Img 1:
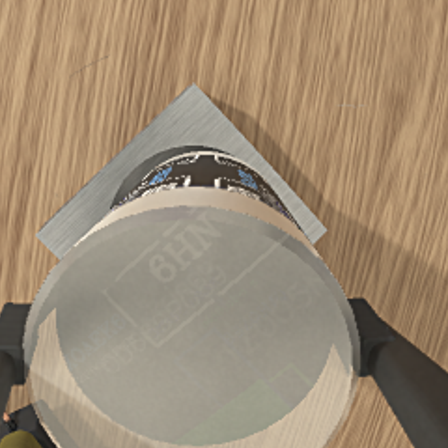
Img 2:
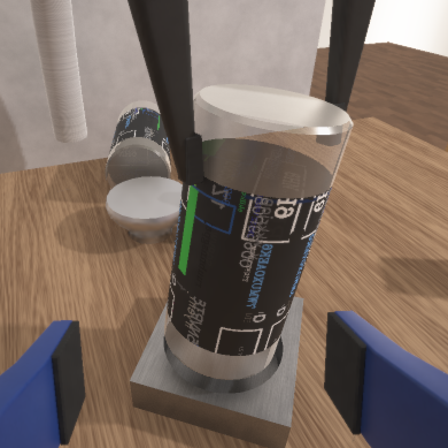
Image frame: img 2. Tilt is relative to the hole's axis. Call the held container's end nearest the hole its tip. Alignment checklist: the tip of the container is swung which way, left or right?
left
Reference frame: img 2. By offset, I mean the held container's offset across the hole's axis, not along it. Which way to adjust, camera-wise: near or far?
Far.
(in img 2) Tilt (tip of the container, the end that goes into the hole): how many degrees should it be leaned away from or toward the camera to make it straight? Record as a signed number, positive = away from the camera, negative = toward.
5°
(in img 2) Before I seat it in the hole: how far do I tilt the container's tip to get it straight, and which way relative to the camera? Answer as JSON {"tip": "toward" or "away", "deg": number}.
{"tip": "away", "deg": 5}
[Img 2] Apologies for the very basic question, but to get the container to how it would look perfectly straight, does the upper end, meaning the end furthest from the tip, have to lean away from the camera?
No
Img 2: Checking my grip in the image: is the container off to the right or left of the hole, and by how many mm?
Left, 2.4 mm
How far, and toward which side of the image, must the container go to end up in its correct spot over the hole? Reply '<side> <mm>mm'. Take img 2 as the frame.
right 2.4mm
